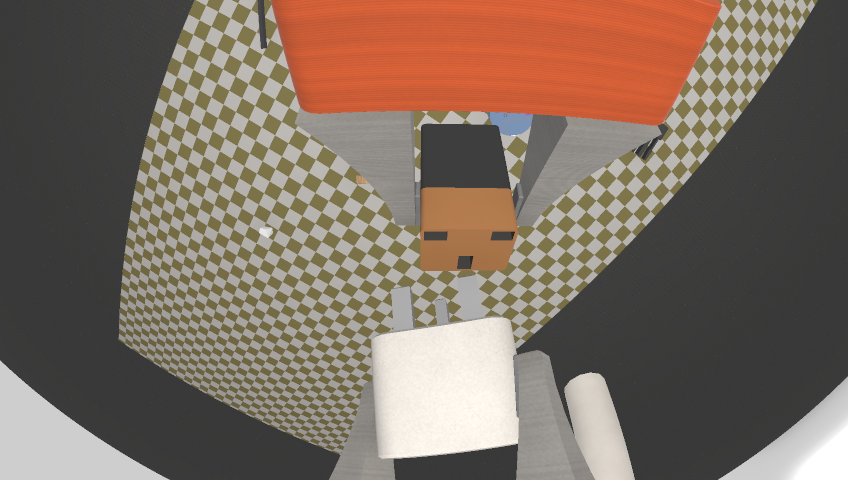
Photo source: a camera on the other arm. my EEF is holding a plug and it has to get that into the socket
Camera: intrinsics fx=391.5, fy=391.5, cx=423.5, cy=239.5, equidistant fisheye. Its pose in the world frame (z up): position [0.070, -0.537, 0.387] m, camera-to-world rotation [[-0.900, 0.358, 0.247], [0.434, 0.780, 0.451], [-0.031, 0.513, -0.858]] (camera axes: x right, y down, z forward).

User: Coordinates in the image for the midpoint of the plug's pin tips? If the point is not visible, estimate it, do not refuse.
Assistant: [438, 294]
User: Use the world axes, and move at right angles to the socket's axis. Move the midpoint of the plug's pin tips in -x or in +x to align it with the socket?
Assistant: -x
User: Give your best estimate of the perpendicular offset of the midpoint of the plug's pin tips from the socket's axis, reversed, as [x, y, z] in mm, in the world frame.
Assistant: [-12.9, -3.9, 4.0]
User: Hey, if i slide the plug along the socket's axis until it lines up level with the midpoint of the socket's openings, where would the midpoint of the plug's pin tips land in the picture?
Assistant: [437, 266]
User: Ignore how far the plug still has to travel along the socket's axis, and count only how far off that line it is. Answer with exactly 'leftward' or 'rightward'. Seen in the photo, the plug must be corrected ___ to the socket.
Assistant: rightward
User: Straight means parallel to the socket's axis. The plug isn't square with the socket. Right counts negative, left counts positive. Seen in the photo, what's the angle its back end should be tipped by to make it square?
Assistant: 5°
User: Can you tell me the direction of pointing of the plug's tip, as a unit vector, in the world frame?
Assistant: [-0.08, -0.46, -0.89]
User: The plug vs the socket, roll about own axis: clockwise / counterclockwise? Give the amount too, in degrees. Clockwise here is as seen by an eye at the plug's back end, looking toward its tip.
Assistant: 11° counterclockwise
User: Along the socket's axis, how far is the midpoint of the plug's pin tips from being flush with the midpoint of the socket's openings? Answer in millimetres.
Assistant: 11.5 mm
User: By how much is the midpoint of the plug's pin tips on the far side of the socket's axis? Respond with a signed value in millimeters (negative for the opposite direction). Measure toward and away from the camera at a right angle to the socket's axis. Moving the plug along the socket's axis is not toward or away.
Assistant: +9.2
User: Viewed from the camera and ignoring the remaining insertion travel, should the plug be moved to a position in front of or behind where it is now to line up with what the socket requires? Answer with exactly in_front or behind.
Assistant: in_front
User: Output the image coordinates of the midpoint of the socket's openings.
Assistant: [466, 251]
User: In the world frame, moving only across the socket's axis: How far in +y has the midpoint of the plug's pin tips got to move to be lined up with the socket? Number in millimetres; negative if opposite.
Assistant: -3.9
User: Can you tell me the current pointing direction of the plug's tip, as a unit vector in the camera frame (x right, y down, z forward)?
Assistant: [-0.09, -0.84, 0.53]
